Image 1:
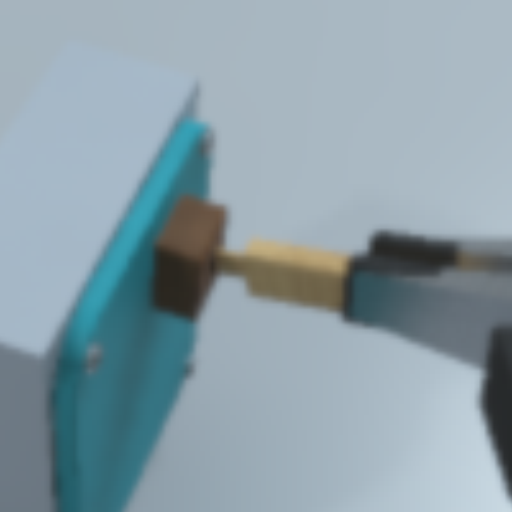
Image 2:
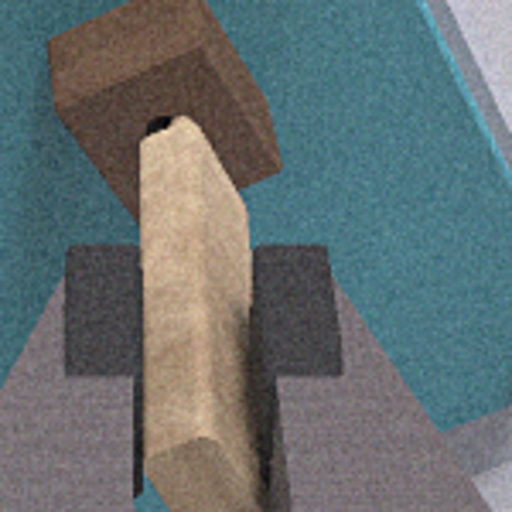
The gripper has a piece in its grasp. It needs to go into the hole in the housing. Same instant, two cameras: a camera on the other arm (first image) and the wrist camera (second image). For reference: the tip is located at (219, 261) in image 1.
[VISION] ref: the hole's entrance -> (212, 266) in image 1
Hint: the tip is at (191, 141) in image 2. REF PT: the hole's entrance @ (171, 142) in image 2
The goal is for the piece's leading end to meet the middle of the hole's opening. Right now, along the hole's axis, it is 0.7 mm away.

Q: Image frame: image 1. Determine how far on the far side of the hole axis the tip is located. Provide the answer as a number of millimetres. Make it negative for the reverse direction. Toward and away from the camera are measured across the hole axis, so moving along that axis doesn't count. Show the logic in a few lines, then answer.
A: Image 1: tip at (219, 261), hole at (212, 266)
Image 2: tip at (191, 141), hole at (171, 142)
Let g be the gap along the axis, d the offset away from image 1's camera, and s the offset downward in image 1
s ≈ -1.0 mm
In image 1 it looks 0.9 mm out along the axis: 0.98 g + 0.18 d = 0.9
In image 2 it looks 1.5 mm across the axis (right is positive): 0.84 d - 0.54 s = 1.5
Solving: g = 0.7 mm, d = 1.1 mm
=> 1.1

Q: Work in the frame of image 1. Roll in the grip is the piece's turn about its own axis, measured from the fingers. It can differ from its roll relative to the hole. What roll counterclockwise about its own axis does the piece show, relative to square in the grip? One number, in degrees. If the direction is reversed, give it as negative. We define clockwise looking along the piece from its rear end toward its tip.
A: 27

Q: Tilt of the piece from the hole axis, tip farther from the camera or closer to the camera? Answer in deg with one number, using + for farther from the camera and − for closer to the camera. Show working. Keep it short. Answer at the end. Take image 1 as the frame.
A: If it were straight, the piece would be seen about 80° from end-on
It's seen about 70° from end-on
Its rear end leans 80 - 70 = 10° closer to the camera, so its tip points farther from the camera
=> 10

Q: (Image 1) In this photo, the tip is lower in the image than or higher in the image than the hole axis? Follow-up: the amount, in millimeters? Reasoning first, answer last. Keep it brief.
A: Tip at (219, 261), hole at (212, 266)
Gap along the axis ≈ 0.7 mm
Pushed straight in, it lands at (215, 260)
Its miss has a component of 6.4 px up in the image
Scale that way ≈ 6.12 px/mm
Offset = 6.4 / 6.12 = 1.0 mm
=> Higher, 1.0 mm

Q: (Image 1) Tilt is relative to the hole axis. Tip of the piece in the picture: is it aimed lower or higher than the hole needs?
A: lower

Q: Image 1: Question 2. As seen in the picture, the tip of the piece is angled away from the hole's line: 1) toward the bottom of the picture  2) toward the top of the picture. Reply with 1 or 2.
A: 1

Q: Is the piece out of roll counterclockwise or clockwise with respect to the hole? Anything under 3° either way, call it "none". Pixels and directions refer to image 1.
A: none
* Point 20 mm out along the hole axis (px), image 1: (329, 303)
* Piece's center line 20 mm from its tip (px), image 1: (336, 282)
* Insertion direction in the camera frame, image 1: [-0.93, -0.31, 0.19]
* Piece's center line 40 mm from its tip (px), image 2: (210, 490)
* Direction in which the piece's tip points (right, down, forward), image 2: [-0.02, -0.58, 0.81]
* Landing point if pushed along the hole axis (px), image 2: (190, 136)

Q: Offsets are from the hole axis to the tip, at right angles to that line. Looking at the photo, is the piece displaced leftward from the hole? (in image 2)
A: No

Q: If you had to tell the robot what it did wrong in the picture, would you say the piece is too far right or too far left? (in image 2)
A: I'd say it's too far right.
